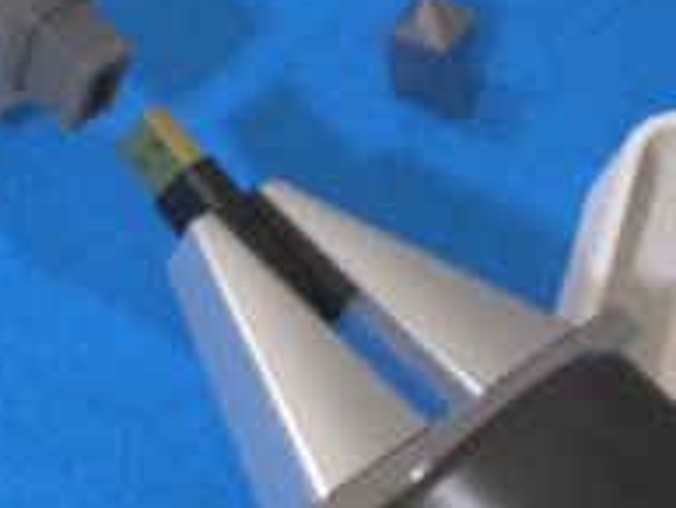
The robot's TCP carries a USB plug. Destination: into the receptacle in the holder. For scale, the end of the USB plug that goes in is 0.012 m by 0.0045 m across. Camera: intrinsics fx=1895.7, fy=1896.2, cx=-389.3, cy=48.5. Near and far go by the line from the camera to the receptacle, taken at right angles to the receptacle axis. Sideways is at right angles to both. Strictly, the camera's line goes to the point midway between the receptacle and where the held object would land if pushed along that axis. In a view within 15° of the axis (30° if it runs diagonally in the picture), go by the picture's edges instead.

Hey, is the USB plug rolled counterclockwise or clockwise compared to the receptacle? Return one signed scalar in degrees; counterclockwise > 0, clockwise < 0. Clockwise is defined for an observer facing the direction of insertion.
-11.7
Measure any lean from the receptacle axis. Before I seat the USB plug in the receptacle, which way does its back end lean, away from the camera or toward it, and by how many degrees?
Away from the camera, by 5.1 degrees.
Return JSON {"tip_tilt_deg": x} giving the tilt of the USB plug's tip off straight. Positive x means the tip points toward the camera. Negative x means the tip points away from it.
{"tip_tilt_deg": 5.1}
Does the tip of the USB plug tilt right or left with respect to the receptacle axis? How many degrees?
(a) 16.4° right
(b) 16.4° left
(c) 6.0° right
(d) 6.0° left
c
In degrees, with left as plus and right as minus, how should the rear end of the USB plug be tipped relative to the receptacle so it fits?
-6.0°
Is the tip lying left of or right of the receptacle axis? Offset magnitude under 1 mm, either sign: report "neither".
neither
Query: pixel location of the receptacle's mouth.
x=101, y=91
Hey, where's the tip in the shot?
x=138, y=125
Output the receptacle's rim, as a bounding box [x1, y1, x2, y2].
[84, 64, 119, 118]
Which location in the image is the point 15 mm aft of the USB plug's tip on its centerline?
x=192, y=192
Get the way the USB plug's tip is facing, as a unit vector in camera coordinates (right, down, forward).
[-0.51, -0.76, 0.40]
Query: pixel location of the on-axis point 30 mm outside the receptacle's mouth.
x=221, y=212
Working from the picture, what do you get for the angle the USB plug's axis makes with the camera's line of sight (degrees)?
77.1°
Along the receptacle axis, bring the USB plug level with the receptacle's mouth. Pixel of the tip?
x=105, y=92
